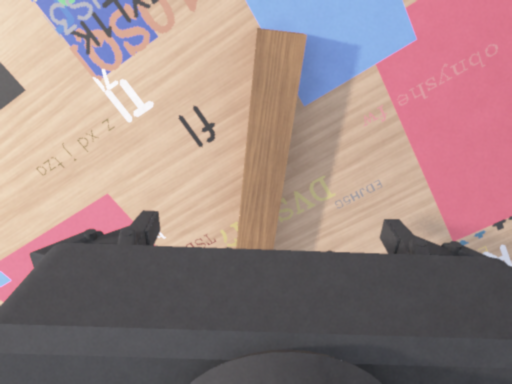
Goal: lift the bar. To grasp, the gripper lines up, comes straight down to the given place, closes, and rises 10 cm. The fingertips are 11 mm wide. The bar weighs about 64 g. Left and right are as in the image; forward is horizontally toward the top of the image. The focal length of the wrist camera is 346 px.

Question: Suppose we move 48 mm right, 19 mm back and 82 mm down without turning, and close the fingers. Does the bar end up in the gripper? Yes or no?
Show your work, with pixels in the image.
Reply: Open fingertips: [258, 182] and [407, 187]
Their height above the table: 6 mm
Way in: a finger hits the bar at [257, 196].
Answer: No

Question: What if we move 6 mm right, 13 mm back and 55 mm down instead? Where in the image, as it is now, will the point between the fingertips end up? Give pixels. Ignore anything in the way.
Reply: [276, 195]

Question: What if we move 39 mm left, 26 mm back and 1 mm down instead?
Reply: [196, 265]

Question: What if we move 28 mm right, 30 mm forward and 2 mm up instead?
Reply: [336, 169]

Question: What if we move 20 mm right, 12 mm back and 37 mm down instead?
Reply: [302, 207]
